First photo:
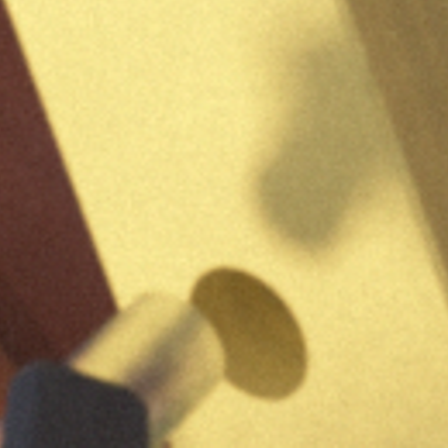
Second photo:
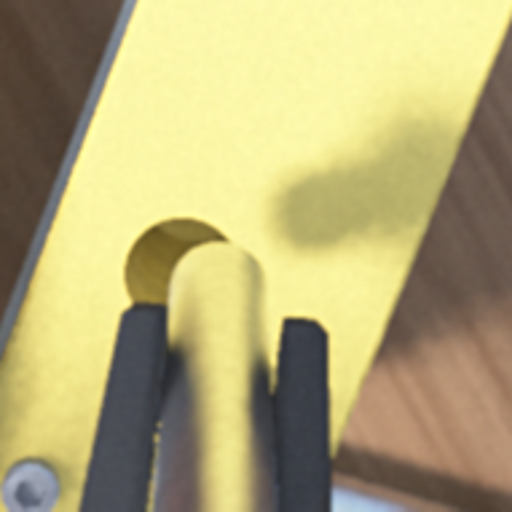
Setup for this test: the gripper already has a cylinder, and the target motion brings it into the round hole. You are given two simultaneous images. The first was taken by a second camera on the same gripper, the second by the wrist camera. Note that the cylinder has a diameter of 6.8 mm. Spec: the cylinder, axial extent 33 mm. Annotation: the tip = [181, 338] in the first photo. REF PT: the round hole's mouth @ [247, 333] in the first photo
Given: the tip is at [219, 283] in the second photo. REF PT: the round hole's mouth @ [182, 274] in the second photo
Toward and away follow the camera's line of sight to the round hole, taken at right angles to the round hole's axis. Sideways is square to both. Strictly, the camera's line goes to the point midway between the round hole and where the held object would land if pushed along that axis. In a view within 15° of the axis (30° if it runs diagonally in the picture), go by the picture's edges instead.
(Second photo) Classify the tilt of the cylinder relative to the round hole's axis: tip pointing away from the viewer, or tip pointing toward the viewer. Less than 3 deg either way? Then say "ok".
ok
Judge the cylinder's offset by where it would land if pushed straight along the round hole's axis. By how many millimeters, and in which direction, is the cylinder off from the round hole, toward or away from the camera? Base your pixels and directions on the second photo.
3.0 mm toward the camera
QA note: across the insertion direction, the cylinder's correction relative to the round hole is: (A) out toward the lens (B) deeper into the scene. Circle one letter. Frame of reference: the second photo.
B
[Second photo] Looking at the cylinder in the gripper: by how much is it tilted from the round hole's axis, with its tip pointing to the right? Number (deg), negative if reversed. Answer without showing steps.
-2
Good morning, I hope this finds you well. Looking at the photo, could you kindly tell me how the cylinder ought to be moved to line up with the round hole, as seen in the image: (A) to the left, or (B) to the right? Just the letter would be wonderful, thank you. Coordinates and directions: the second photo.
A
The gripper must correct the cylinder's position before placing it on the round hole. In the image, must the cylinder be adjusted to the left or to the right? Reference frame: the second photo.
To the left
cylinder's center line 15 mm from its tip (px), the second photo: [217, 399]
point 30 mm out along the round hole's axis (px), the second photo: [144, 509]
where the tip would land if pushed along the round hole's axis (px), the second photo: [224, 240]
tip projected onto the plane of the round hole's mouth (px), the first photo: [251, 278]
